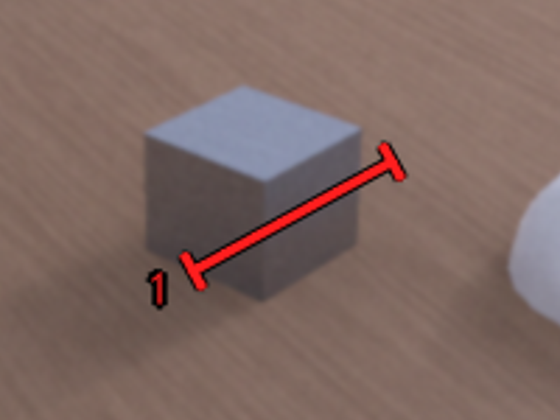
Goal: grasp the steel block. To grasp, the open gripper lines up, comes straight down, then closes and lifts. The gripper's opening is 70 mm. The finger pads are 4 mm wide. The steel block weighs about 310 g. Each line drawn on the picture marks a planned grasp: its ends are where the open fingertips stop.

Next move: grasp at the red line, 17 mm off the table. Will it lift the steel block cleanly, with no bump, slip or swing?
Yes.
